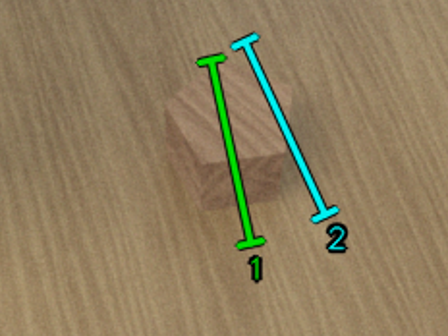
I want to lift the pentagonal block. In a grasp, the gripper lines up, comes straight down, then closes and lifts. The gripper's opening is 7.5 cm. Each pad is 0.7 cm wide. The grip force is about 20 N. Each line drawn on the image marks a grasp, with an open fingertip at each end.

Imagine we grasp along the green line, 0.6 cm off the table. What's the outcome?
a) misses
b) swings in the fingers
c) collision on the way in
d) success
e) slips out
d
